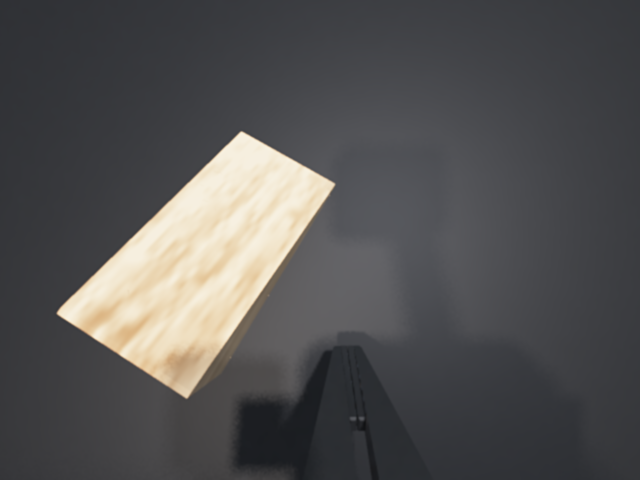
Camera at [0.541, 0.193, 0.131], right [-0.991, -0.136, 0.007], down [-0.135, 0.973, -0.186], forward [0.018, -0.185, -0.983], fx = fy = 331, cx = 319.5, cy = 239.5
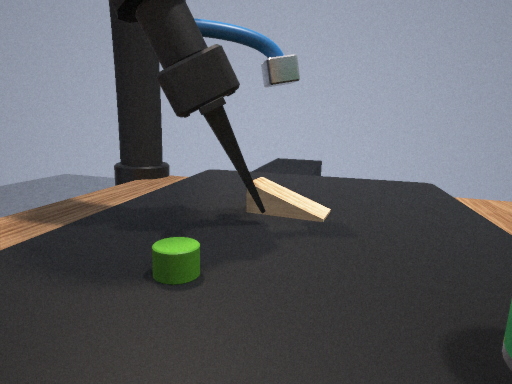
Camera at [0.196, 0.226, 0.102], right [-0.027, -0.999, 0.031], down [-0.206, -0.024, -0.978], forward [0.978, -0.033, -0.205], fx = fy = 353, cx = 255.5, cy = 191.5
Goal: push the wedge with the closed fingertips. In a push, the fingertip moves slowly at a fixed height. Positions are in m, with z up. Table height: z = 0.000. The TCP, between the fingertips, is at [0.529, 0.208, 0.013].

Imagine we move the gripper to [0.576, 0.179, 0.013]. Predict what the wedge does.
It slides, and turns counterclockwise by about 20° (seen from above).
